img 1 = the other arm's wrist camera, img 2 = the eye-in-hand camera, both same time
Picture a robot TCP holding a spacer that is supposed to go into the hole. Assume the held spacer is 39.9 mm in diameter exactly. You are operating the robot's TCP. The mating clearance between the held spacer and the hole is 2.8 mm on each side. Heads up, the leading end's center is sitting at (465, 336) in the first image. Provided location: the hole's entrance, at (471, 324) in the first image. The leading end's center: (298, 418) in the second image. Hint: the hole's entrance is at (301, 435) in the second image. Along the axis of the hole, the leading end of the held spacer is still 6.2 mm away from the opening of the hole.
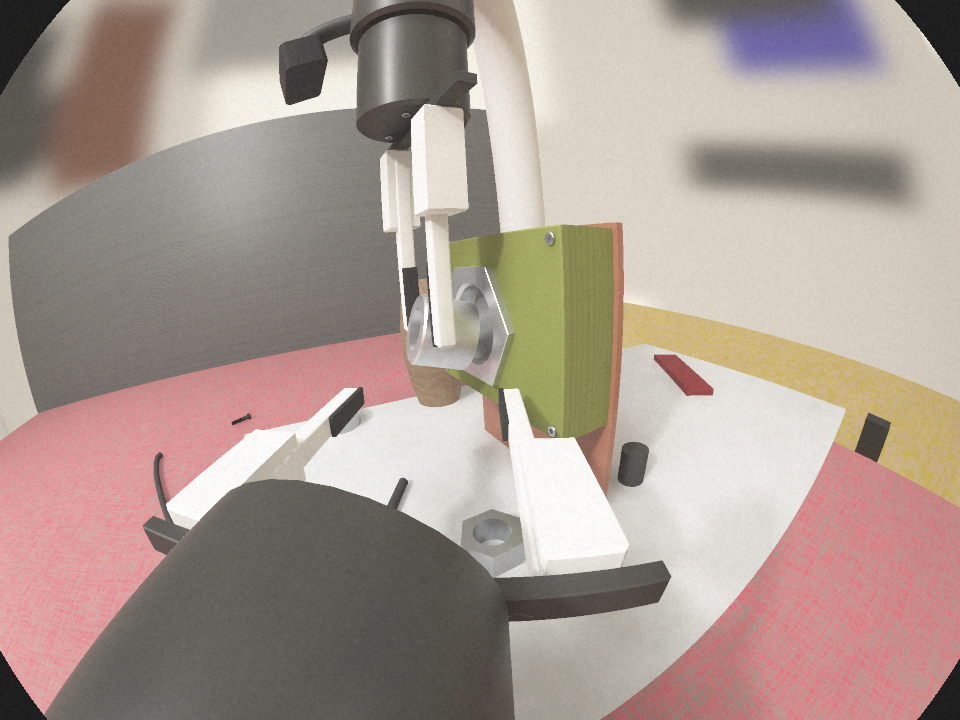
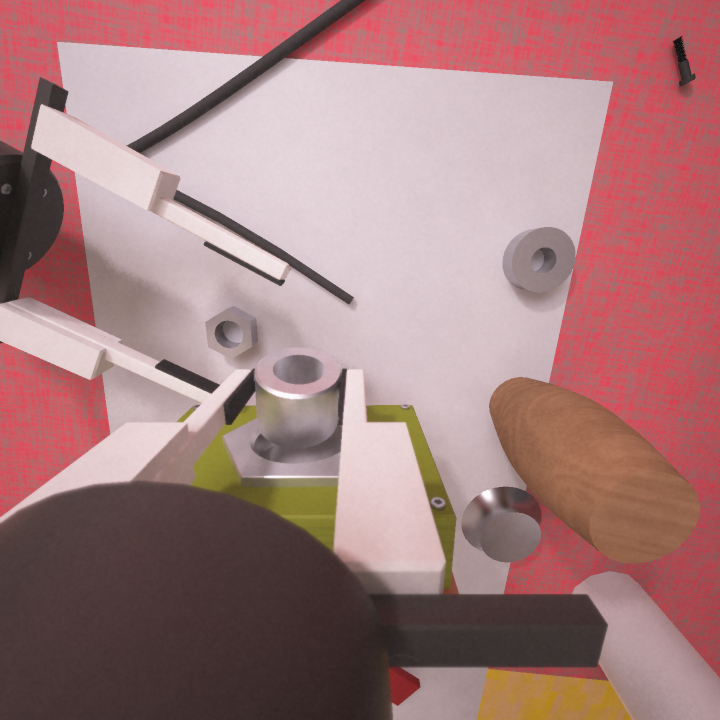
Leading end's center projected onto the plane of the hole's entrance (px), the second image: (298, 429)
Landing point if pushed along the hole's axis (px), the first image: (474, 334)
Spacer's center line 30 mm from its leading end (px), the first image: (415, 329)
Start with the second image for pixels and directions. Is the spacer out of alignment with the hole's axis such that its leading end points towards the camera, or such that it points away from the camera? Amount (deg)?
Away, 18°
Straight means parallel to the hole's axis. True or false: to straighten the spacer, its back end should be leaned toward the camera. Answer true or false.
false
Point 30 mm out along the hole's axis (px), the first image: (424, 332)
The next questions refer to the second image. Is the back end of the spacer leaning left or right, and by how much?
Right, 3°
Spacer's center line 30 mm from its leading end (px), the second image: (299, 369)
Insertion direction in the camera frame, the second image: [0.00, 0.96, 0.27]
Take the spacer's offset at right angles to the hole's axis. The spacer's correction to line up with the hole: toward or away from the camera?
Toward
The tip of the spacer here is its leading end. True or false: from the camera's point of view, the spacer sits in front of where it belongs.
False
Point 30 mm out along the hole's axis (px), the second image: (299, 377)
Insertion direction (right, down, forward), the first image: [0.87, -0.21, 0.44]
